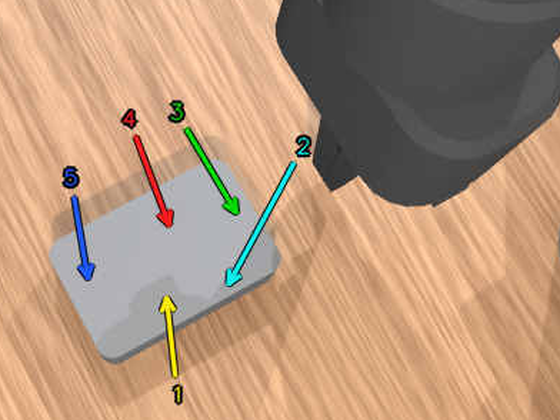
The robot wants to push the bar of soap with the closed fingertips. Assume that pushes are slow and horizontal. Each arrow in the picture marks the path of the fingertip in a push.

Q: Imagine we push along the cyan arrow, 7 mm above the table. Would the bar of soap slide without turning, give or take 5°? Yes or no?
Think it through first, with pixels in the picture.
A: The push goes from (293, 164) to (228, 283).
In the picture, it goes mostly down.
The center of mass is at (164, 262).
The push's line passes right of the center of mass.
Pushing down, right of the center of mass, turns it clockwise.
Answer: No
